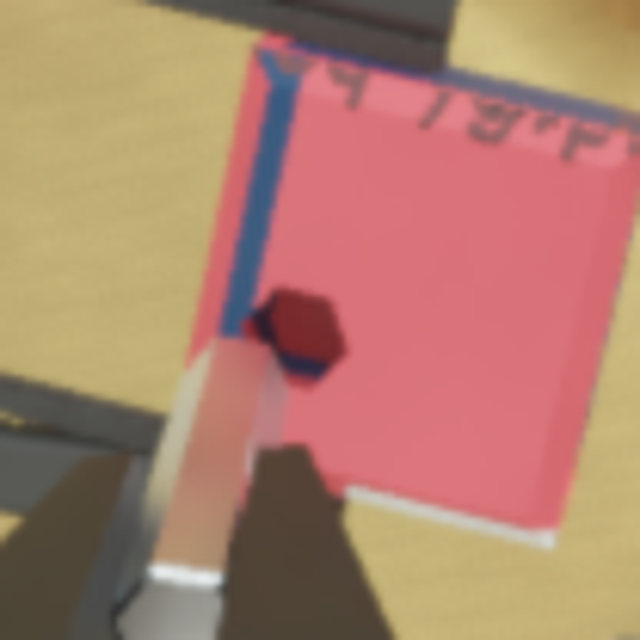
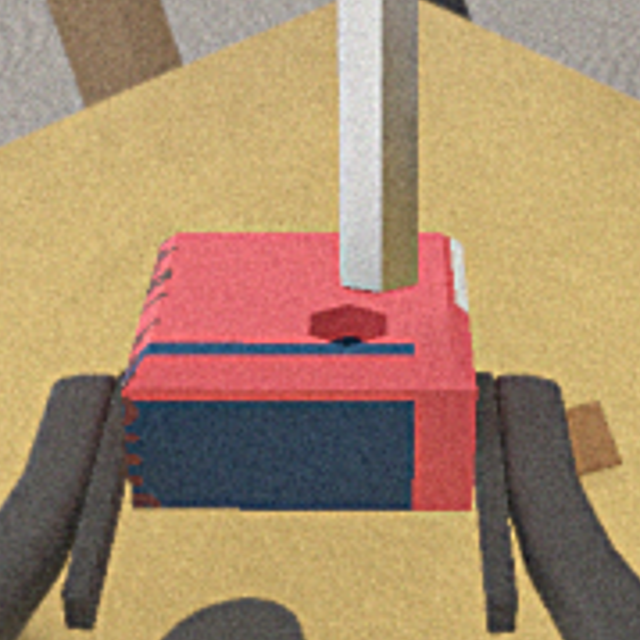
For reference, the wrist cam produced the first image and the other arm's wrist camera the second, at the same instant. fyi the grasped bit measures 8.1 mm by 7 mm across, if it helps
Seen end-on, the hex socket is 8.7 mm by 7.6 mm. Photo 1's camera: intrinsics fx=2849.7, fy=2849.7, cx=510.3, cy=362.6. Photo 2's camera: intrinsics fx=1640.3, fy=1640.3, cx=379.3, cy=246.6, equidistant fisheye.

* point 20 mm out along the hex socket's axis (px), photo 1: (241, 399)
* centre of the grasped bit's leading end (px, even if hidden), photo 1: (236, 383)
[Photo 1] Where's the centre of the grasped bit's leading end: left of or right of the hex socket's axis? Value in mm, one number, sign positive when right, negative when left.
-3
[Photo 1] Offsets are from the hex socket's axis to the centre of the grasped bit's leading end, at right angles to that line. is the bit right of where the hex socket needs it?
no
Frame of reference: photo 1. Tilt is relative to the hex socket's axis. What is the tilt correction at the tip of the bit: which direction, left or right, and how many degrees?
Right, 8°
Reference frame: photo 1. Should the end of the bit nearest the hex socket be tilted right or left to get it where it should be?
right
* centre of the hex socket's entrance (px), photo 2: (347, 324)
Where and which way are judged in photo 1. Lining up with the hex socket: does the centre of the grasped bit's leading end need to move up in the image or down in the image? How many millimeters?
2 mm up
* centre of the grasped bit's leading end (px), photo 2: (378, 283)
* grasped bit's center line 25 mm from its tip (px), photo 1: (213, 481)
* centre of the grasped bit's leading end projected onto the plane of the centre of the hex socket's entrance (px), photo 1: (252, 365)
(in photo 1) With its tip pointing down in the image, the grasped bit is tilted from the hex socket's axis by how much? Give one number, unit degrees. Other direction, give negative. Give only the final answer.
-2
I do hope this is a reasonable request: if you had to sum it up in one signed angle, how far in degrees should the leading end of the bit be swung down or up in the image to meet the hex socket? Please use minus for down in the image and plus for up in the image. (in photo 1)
-2°
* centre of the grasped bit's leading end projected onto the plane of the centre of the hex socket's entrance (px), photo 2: (378, 338)
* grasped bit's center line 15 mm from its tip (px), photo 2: (378, 125)
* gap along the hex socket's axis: 6 mm
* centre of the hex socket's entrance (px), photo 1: (294, 338)
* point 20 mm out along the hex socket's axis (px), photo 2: (346, 131)
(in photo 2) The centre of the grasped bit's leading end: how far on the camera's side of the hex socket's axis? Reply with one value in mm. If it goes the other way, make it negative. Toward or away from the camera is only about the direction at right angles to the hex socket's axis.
3
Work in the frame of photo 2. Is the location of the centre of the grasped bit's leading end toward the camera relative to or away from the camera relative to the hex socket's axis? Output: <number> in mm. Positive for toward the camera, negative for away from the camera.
3
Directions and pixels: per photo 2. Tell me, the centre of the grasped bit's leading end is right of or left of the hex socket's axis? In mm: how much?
3 mm right
